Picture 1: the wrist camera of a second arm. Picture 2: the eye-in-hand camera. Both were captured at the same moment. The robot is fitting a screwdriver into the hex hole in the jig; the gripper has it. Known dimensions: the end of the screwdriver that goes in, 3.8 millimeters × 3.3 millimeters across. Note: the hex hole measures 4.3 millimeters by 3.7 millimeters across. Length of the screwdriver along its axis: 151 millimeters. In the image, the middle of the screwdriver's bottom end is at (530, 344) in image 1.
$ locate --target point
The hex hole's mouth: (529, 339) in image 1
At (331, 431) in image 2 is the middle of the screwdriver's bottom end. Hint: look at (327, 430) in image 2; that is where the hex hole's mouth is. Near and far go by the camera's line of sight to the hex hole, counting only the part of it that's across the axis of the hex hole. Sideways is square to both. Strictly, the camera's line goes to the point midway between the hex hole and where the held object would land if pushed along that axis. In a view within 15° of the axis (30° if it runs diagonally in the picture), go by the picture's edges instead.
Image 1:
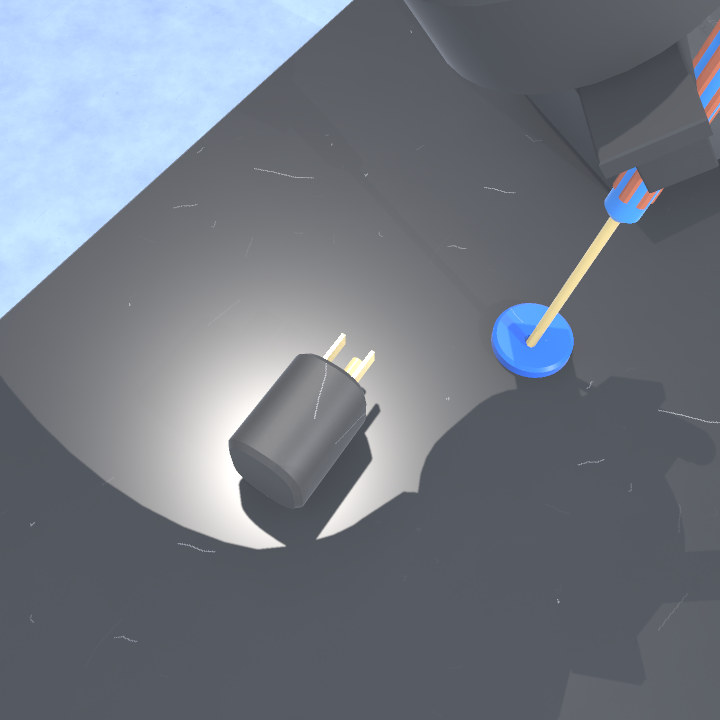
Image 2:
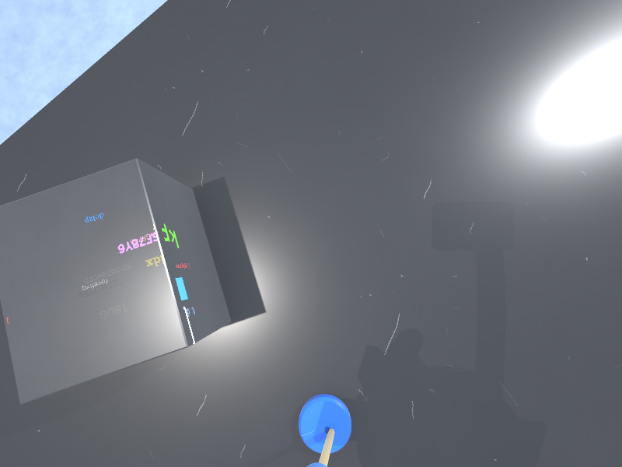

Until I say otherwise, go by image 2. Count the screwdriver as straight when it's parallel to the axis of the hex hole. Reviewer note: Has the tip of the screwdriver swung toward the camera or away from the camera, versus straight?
The tip has swung 15° away from the camera.

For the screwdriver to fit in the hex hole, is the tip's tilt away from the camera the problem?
Yes

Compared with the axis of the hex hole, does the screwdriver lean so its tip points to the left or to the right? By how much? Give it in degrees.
right, 4 degrees

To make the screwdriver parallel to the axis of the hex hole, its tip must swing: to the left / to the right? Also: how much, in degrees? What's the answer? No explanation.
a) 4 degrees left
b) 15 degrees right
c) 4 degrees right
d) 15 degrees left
a

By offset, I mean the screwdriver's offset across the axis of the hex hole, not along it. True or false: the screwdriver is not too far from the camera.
False

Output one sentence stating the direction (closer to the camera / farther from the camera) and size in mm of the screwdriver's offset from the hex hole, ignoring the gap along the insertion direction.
The screwdriver is 1 mm farther from the camera.

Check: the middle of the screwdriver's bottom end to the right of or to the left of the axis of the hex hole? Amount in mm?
right, 3 mm

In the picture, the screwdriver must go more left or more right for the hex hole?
More left
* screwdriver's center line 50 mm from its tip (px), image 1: (588, 259)
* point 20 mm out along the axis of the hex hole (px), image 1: (539, 312)
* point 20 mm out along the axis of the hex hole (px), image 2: (327, 450)
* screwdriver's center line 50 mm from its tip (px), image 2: (323, 460)
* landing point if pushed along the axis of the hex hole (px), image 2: (331, 431)
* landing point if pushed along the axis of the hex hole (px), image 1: (529, 344)

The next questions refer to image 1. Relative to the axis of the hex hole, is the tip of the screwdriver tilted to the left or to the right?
left

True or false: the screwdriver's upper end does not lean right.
false
